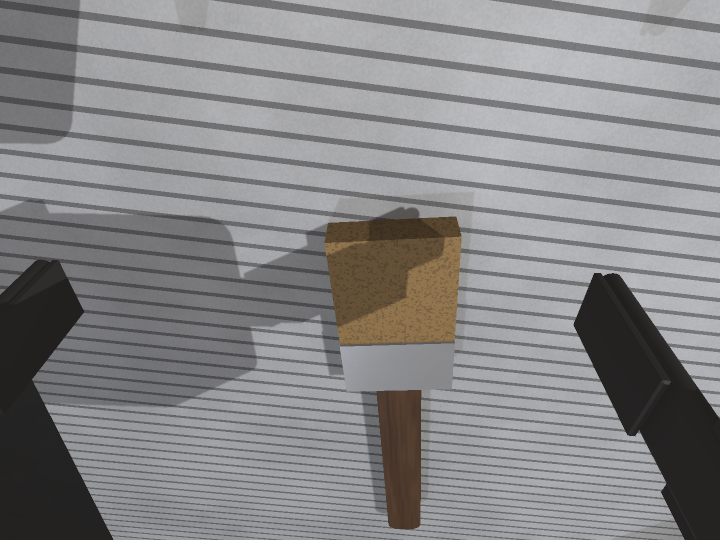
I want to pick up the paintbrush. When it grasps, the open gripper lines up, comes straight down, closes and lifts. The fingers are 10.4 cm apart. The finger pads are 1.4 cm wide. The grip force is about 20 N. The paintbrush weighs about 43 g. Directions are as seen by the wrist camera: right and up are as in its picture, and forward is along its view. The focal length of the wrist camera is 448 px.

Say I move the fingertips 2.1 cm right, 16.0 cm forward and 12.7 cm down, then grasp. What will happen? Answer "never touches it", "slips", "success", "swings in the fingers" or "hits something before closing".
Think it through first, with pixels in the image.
Open fingertips: (291, 501) and (476, 508)
Their height above the table: 0.6 cm
Way in: clear.
The fingers overlap it by 0.6 cm from their tips.
Width at the pads: 1.7 cm
Once gripped, the pads press on it head-on.
Weight: about 43 g
Center of mass: (398, 389), 10.3 cm horizontally from the middle of where it's gripped
The pads can hold that.
Answer: success
